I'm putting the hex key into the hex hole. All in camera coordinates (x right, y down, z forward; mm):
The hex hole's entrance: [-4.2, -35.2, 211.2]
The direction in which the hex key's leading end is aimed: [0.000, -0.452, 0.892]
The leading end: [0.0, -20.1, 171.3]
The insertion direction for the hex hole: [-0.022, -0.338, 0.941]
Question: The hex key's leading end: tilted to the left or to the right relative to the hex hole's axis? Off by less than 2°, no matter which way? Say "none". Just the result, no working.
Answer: none
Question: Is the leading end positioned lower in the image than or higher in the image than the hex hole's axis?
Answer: Lower
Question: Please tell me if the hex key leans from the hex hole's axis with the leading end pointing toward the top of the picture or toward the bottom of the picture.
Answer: Up
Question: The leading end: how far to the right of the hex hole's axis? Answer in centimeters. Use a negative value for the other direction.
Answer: 0.32
